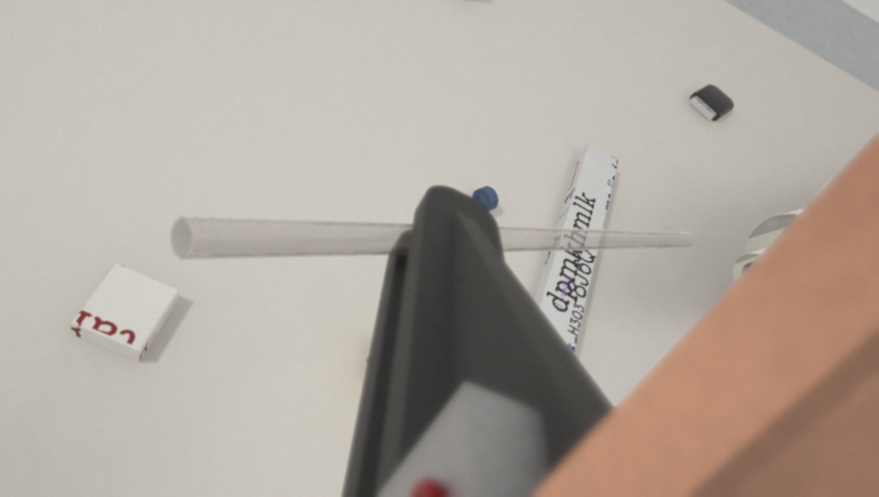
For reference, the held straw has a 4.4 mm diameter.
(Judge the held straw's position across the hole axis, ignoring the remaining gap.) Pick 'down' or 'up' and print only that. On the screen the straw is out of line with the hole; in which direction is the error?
up
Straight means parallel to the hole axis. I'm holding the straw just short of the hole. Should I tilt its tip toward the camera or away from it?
Toward the camera.
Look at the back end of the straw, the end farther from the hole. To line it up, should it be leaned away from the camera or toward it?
Away
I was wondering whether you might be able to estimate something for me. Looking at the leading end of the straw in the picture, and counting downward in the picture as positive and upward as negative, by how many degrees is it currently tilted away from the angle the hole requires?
+4°
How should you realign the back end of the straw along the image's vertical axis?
Tilt it down
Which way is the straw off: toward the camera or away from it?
Toward the camera, 7 mm.
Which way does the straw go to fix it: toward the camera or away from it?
Away from the camera, 7 mm.
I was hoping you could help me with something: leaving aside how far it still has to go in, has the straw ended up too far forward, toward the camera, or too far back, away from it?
forward
